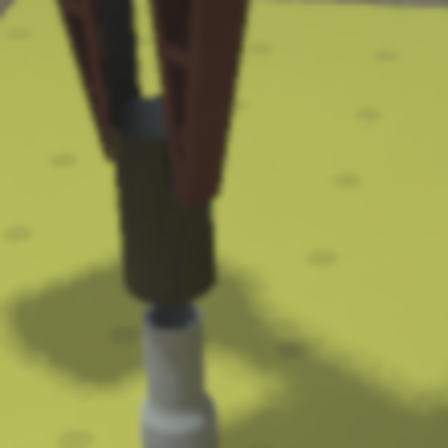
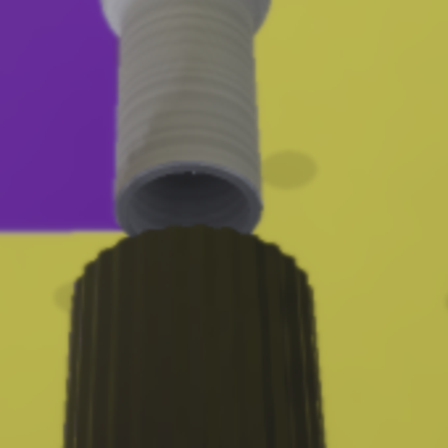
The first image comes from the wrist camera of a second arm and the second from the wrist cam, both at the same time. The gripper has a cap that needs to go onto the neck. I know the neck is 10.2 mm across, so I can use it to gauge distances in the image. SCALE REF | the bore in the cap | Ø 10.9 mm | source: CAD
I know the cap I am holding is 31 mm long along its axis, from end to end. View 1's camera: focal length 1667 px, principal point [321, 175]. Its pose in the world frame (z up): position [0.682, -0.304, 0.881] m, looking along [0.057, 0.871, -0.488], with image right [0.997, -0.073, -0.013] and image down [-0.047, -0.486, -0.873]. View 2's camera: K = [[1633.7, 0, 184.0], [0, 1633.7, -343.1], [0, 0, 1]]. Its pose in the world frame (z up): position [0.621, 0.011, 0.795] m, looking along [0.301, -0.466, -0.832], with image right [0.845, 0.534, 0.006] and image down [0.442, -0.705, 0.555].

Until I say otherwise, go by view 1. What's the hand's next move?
It's lined up and straight, so push it straight on.
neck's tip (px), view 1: [171, 314]
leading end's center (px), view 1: [170, 280]
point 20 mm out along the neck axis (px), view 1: [164, 213]
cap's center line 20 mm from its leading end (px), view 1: [163, 175]
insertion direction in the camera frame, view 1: [0.01, 0.87, 0.49]
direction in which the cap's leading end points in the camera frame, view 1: [0.01, 0.87, 0.49]
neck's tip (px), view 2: [188, 211]
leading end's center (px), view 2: [192, 301]
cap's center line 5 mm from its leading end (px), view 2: [193, 372]
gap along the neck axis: 7 mm
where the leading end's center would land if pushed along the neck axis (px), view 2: [191, 212]
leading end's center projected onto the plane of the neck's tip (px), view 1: [172, 314]
